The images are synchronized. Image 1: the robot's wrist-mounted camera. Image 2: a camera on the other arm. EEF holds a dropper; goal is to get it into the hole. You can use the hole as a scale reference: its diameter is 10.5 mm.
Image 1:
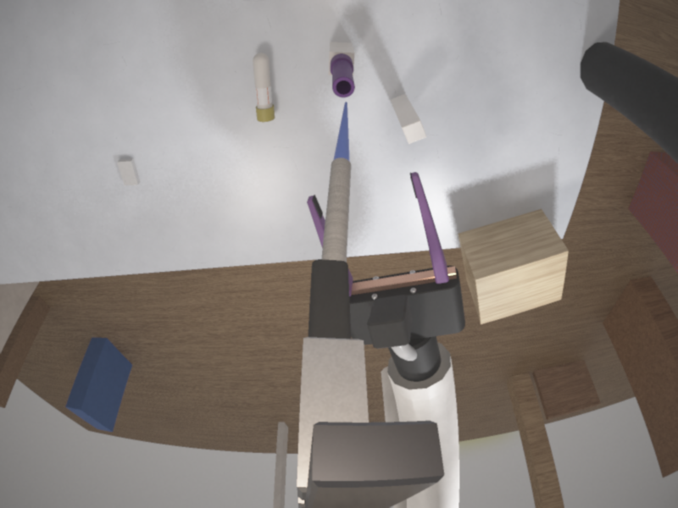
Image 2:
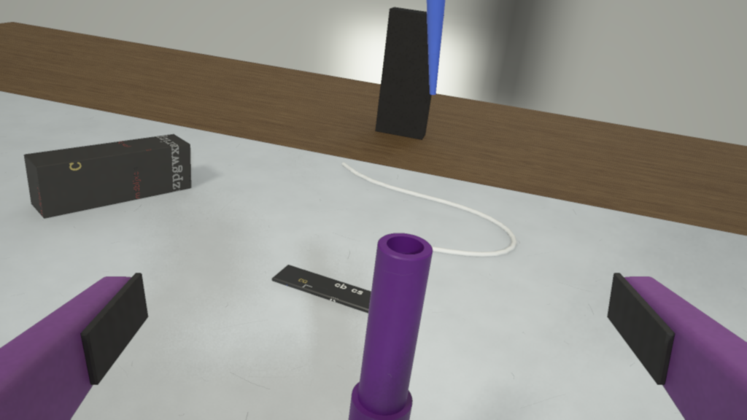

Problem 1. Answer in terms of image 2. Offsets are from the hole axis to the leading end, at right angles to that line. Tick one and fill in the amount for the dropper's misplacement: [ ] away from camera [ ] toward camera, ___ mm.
Away from camera, 3.1 mm
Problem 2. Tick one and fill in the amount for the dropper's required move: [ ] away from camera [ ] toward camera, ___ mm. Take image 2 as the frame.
Toward camera, 3.1 mm
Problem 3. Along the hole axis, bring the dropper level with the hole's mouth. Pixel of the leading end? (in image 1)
(344, 83)
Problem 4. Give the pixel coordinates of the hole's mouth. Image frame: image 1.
(343, 87)
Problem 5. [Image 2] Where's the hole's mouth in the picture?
(405, 245)
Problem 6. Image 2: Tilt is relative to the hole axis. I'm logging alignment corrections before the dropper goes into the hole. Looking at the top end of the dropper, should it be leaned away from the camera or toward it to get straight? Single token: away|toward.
away
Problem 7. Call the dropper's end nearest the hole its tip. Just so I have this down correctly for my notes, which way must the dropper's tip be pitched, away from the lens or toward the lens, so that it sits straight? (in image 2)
Toward
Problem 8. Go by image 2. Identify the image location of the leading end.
(432, 93)
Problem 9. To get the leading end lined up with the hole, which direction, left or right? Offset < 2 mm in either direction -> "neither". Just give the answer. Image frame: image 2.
neither
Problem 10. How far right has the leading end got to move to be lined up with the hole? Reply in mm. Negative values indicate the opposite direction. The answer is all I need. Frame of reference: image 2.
-1.1
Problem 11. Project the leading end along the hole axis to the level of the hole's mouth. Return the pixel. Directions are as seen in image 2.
(409, 240)
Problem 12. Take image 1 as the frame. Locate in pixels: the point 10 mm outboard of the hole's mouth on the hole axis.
(343, 91)
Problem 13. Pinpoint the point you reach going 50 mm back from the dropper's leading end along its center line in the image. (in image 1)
(341, 158)
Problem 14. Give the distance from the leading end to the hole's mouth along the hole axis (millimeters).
42.1 mm
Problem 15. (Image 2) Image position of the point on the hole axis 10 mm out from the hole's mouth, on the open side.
(410, 212)
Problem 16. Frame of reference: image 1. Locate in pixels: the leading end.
(346, 102)
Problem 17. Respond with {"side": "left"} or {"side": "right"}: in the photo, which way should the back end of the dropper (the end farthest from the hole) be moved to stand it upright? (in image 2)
{"side": "right"}
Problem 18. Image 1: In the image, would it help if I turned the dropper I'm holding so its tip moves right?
No
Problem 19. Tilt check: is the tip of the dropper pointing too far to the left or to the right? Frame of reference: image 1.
right
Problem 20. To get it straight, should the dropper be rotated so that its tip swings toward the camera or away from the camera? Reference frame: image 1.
Away from the camera
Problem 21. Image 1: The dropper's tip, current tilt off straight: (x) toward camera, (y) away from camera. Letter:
x
